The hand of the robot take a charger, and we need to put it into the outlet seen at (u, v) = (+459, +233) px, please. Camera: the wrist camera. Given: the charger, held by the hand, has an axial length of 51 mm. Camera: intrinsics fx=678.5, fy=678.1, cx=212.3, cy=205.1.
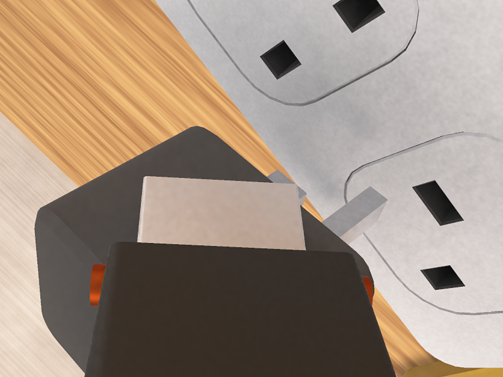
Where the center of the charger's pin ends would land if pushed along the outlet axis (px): (346, 178)
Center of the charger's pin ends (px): (319, 210)
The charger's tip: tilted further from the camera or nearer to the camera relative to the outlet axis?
Further
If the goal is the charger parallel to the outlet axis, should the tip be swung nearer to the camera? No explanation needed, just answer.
Yes
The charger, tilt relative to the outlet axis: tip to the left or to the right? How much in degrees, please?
10° right
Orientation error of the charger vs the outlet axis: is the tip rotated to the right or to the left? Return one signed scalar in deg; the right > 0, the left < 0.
10
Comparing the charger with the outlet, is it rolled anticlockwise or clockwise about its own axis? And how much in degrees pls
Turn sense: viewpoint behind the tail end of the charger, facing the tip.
33° anticlockwise
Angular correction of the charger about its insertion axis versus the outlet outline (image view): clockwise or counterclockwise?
clockwise
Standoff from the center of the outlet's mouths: 10.5 mm
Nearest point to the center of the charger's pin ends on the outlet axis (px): (434, 270)
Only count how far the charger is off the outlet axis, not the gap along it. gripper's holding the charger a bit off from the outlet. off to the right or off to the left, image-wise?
to the left
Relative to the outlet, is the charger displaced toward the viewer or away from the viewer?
Away from the viewer
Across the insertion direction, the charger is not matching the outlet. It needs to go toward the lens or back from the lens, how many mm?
Toward the lens, 6.3 mm.
